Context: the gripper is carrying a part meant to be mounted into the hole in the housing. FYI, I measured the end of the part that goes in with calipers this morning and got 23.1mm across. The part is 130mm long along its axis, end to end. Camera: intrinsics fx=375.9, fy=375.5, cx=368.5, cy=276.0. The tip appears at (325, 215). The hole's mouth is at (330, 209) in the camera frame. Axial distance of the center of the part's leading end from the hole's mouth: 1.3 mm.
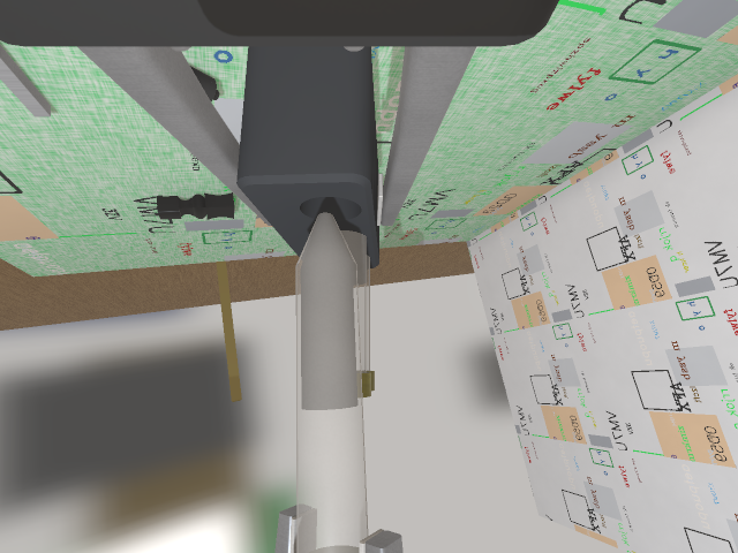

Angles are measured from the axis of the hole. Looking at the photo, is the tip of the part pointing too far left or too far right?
It's pointing too far left.
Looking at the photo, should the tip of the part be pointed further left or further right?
It should be pointed further right.
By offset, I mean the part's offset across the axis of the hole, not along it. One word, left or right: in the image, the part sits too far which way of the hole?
left
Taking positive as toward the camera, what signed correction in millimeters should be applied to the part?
+2.9 mm
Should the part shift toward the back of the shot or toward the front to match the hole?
Toward the front
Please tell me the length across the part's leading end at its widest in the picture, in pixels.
15
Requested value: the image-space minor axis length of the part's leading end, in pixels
6
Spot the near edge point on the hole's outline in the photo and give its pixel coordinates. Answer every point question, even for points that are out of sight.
(331, 196)
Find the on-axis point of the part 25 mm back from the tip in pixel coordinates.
(326, 277)
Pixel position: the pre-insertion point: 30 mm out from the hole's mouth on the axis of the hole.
(329, 285)
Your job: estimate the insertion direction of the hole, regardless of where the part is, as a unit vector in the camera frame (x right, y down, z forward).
[0.00, -0.97, 0.22]
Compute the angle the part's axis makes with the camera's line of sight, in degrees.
67
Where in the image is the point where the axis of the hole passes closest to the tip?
(330, 213)
